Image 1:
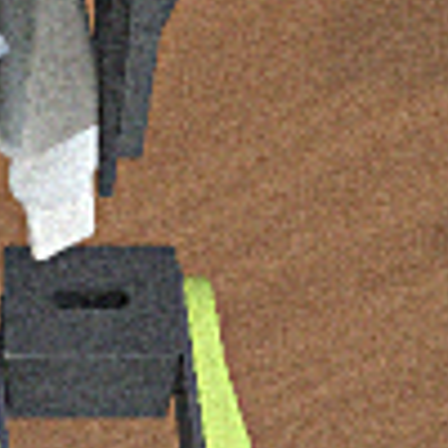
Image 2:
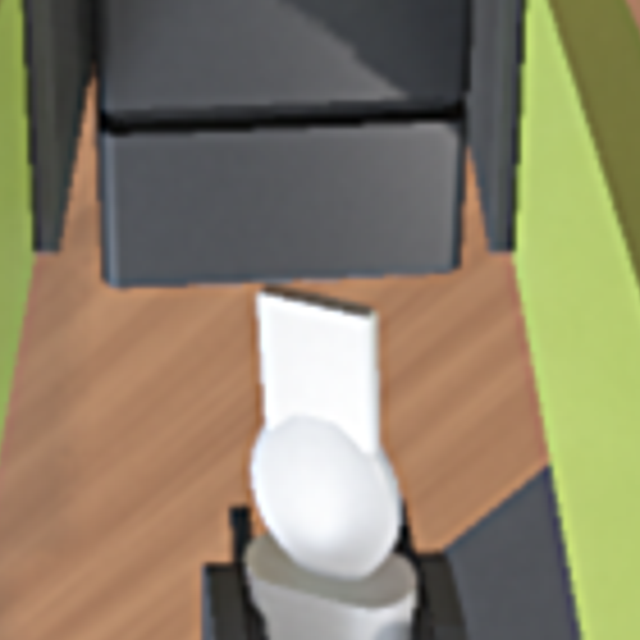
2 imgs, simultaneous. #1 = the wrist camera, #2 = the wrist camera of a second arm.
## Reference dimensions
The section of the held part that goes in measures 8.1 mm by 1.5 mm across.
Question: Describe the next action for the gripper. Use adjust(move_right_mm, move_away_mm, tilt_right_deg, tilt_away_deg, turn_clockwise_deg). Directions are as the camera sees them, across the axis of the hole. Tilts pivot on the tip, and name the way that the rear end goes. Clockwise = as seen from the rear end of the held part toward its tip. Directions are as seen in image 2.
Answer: adjust(-2.8, -3.7, -3, -5, 29)

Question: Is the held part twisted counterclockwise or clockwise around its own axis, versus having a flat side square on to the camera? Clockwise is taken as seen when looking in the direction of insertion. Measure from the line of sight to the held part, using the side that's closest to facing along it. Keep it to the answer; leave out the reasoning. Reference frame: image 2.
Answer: counterclockwise

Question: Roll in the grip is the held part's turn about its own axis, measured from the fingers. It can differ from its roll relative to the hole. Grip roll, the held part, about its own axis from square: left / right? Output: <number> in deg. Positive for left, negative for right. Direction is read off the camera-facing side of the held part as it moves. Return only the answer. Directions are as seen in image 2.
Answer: 28.9
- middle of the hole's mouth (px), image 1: (90, 298)
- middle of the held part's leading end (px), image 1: (63, 242)
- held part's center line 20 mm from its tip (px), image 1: (53, 145)
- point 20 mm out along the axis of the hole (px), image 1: (94, 225)
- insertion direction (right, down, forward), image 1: [0.00, 0.43, 0.90]
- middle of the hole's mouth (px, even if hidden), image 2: (272, 220)
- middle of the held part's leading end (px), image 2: (316, 300)
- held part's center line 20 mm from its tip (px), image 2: (327, 522)
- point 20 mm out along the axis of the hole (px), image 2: (270, 478)
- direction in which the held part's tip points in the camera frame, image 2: [-0.05, -0.89, -0.46]
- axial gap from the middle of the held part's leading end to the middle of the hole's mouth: 8 mm
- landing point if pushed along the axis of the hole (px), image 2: (318, 188)
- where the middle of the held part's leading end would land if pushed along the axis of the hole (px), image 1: (63, 272)

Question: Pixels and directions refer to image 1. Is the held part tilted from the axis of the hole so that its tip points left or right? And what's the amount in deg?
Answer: right, 3.9 degrees

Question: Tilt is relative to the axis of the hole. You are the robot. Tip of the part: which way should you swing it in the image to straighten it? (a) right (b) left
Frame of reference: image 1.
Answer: b
